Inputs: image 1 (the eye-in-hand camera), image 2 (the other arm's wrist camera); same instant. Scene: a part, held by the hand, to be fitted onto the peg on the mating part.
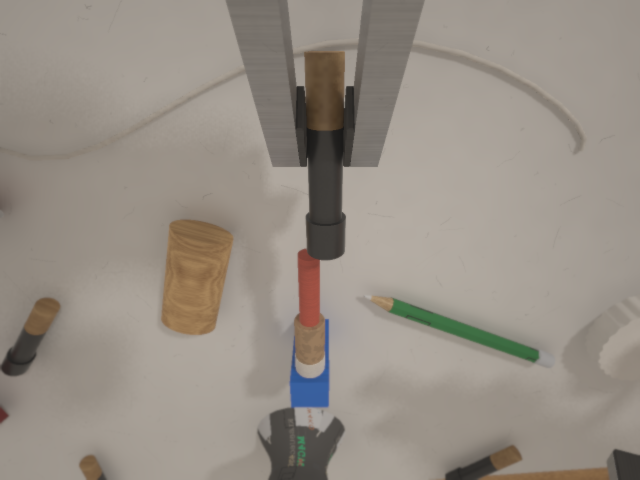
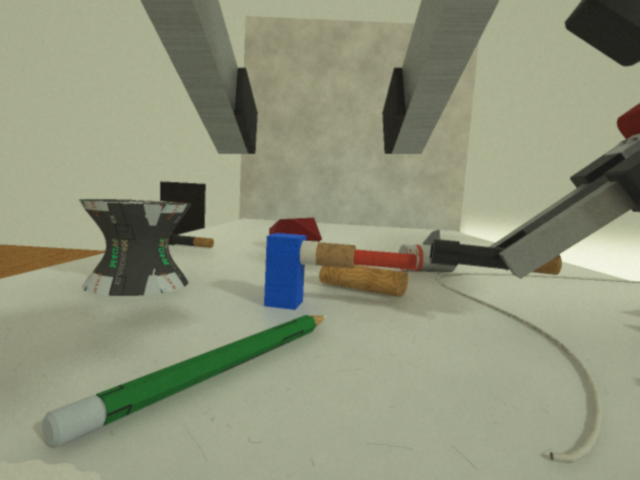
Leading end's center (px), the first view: (325, 250)
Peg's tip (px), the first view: (308, 254)
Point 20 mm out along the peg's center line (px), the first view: (308, 208)
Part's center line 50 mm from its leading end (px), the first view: (324, 103)
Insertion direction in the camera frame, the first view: [-0.01, 0.84, 0.54]
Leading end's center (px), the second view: (431, 251)
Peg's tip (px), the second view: (416, 262)
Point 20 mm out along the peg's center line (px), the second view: (453, 265)
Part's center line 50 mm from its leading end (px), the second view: (529, 261)
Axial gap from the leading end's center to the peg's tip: 7 mm
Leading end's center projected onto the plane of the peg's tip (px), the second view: (418, 250)
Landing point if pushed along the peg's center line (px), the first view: (325, 266)

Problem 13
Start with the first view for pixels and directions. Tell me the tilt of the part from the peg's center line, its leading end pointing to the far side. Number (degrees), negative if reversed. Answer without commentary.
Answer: -2

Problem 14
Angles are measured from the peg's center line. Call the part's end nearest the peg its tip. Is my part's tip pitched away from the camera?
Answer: No.

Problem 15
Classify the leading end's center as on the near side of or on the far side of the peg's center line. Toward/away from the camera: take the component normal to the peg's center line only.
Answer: Near side

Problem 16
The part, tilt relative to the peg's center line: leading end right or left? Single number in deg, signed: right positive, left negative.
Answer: 1

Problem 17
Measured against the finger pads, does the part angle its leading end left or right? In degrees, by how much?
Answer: 0°
